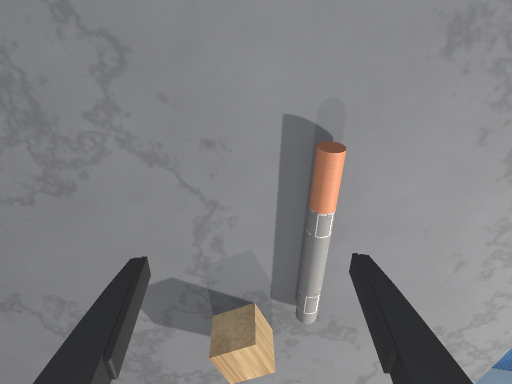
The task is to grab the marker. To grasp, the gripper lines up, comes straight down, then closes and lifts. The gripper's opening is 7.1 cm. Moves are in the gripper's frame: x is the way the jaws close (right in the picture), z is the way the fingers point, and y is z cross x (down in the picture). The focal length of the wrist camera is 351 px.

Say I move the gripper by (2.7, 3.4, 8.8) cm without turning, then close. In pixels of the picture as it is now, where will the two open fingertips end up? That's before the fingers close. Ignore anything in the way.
(236, 205) and (351, 203)

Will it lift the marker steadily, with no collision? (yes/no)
yes

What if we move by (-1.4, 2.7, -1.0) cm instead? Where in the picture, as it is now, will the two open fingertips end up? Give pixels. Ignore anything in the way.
(115, 338) and (308, 335)

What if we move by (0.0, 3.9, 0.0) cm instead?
(164, 336) and (337, 332)

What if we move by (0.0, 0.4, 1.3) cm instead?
(158, 250) and (340, 247)

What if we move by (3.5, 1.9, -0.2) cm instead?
(249, 304) and (434, 301)

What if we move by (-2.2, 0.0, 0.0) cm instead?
(86, 266) and (288, 263)

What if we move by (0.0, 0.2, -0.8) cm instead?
(144, 286) and (355, 283)
